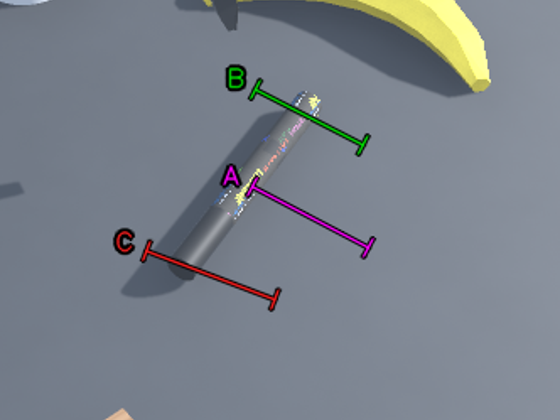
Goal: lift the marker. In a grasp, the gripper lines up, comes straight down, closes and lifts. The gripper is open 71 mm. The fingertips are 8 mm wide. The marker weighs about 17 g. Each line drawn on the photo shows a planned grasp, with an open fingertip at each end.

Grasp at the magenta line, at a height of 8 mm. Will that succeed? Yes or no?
No
